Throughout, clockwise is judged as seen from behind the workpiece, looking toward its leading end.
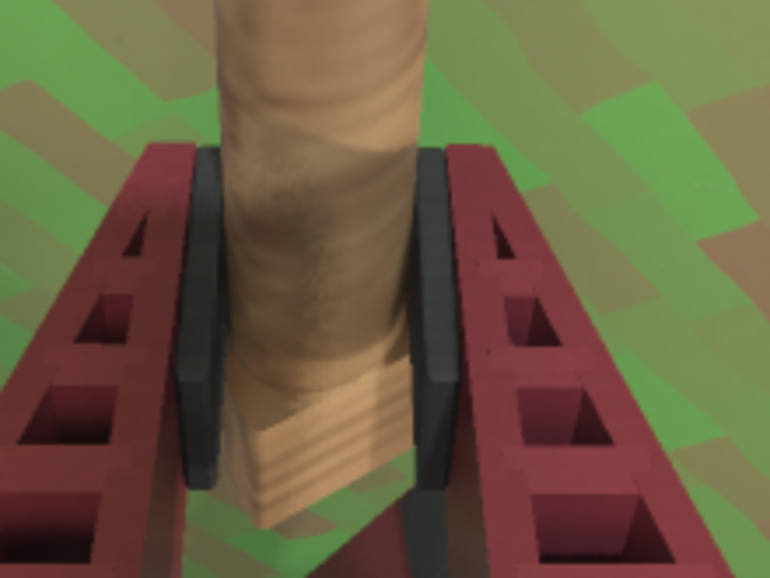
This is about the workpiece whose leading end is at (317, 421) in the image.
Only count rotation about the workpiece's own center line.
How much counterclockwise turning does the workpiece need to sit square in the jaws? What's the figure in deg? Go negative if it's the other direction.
-29.1
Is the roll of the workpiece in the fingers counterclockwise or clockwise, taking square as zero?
Counterclockwise
